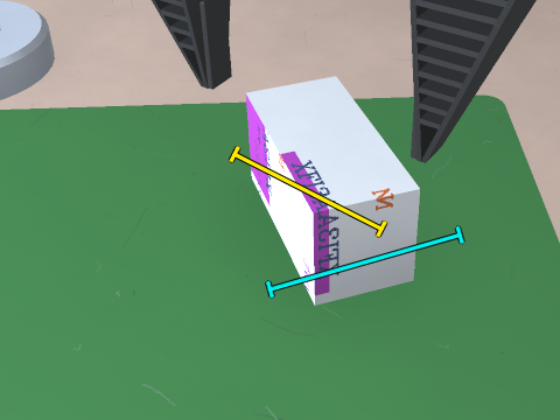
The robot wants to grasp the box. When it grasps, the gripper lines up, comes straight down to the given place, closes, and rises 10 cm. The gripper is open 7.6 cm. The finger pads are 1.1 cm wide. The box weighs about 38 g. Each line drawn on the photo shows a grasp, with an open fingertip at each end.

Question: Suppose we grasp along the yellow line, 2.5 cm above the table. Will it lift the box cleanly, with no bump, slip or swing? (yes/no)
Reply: no
